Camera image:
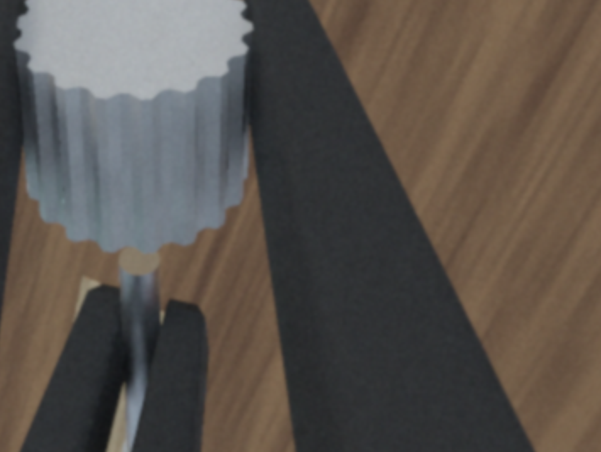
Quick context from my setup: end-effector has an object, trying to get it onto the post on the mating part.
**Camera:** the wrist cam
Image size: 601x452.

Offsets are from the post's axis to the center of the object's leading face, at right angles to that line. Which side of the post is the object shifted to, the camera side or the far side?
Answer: The camera side, 7 mm.
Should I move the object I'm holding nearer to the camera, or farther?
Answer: I should move it farther.
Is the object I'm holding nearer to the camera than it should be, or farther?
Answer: It's nearer than it should be.
